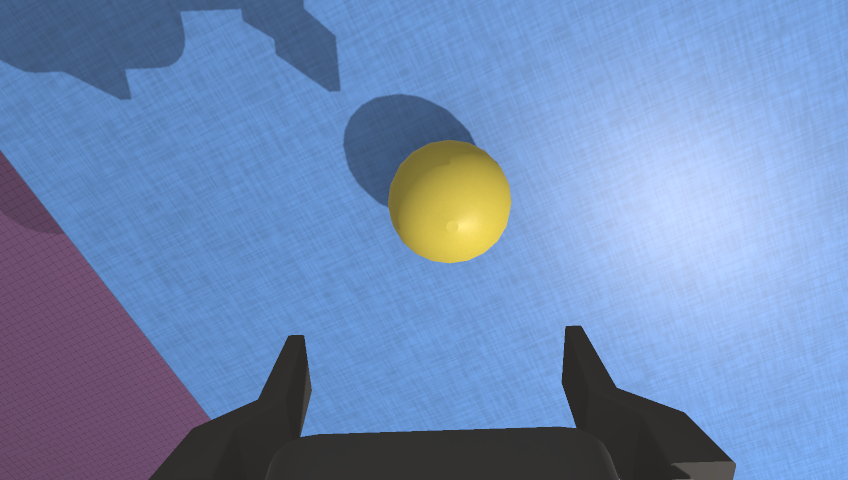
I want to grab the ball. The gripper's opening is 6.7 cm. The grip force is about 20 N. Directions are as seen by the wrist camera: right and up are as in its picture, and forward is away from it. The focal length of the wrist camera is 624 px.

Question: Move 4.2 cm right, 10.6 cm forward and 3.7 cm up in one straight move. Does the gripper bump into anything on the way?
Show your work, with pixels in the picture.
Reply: Path of the gripper's tip: (435, 359) to (528, 226)
Height above the table: 11.7 cm to 0.6 cm
After 8.1 cm, a finger hits the ball at (417, 239).
Answer: Yes

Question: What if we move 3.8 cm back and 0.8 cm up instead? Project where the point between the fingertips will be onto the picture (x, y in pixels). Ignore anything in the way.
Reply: (439, 354)

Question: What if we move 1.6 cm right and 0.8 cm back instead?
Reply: (501, 366)

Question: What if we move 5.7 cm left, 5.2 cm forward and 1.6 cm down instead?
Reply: (268, 377)

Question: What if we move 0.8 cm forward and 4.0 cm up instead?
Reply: (434, 209)
